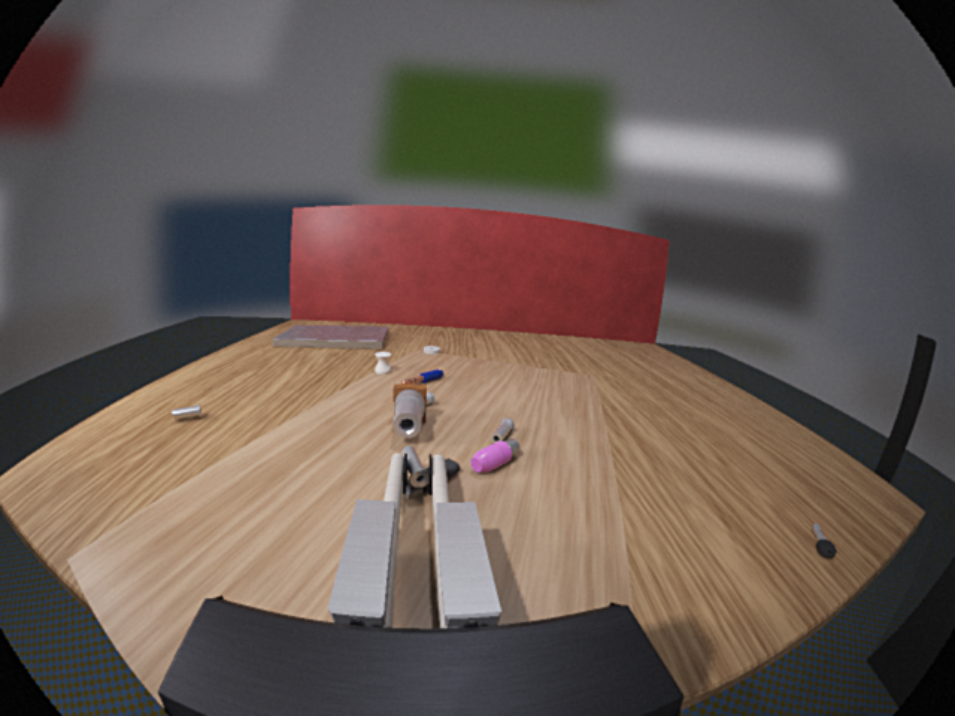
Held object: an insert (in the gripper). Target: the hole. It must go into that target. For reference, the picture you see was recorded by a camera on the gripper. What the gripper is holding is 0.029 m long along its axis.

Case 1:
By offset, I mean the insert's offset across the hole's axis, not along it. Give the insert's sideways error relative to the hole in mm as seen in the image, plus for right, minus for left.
+2.9 mm
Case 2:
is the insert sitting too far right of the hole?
yes
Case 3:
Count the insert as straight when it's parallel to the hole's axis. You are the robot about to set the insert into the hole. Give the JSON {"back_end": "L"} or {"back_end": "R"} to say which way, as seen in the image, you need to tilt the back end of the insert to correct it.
{"back_end": "L"}
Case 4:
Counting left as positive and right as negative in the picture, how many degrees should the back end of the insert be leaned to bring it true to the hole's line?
18°
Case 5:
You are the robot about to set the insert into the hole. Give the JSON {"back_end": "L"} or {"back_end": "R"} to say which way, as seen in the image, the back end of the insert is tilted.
{"back_end": "R"}
